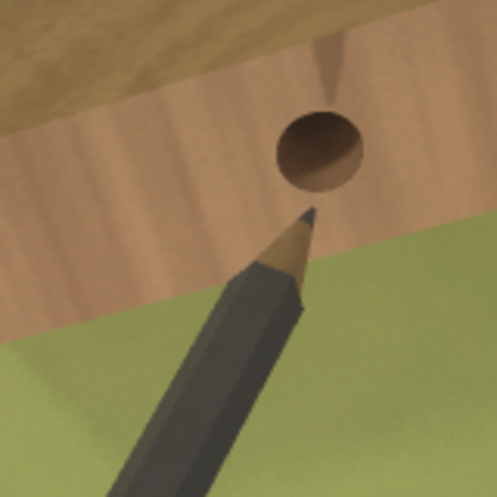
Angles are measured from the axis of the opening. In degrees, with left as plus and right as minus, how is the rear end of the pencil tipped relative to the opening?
+19°

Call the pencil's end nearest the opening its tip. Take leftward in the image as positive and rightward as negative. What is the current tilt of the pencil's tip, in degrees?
-19°

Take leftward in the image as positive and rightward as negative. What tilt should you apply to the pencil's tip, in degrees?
19°

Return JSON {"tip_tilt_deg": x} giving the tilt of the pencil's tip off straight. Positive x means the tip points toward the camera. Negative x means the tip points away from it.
{"tip_tilt_deg": 5}

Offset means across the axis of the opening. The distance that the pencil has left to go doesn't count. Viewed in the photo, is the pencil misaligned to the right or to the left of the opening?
Left

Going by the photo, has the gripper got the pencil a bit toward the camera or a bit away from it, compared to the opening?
A bit away from the camera, 3 mm.

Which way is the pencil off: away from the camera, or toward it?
away
